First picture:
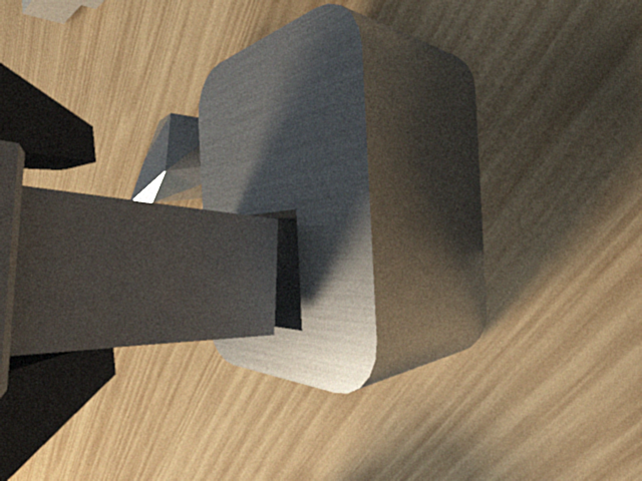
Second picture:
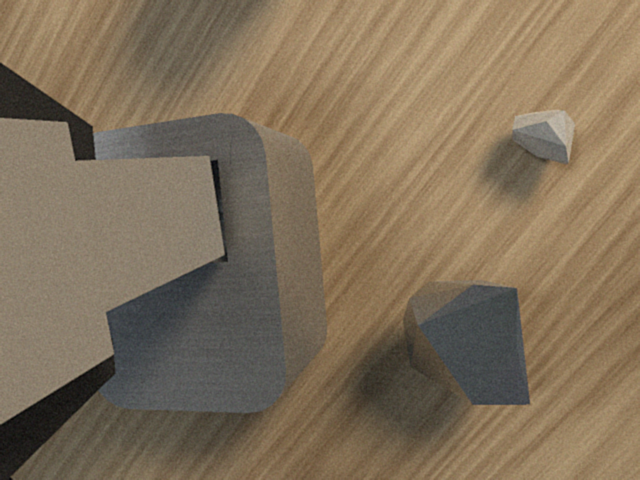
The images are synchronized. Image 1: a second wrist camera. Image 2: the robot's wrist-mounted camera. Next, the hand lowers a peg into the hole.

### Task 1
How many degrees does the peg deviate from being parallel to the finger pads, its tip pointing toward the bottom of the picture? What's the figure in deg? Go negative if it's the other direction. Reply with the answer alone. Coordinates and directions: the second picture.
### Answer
-8

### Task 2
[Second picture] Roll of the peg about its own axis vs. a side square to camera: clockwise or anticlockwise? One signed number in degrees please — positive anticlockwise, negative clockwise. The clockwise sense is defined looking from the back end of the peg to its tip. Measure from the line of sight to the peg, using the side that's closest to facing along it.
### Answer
-6

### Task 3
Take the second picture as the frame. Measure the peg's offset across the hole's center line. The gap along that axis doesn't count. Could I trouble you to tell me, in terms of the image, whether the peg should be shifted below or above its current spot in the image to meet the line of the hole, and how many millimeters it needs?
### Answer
Below, 1.2 mm

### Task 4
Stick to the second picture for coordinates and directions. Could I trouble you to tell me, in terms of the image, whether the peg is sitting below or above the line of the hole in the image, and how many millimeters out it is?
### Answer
Above, 1.2 mm

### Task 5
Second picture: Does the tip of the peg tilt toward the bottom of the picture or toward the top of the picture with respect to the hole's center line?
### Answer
up

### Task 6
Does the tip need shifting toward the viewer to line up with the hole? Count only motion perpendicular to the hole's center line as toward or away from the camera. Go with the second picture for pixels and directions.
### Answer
no

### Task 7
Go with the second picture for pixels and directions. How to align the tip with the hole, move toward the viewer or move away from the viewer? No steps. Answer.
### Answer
away
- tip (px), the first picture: (243, 275)
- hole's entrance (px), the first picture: (262, 269)
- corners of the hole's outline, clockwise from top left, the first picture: (229, 217), (296, 208), (302, 331), (234, 320)
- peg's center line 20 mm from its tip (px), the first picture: (160, 273)
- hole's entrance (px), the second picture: (178, 215)
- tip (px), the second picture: (173, 210)
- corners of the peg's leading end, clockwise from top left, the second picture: (123, 167), (209, 155), (224, 254), (140, 260)
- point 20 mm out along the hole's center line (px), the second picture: (128, 218)
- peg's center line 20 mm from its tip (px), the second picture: (122, 222)
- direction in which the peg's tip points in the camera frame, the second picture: [0.26, -0.19, 0.95]
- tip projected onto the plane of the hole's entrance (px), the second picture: (182, 210)
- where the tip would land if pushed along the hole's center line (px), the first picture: (258, 274)

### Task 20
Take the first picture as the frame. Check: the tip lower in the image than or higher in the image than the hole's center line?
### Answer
lower

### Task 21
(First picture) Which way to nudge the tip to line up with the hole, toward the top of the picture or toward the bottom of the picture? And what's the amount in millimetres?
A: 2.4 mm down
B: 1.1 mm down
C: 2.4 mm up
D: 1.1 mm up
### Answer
D
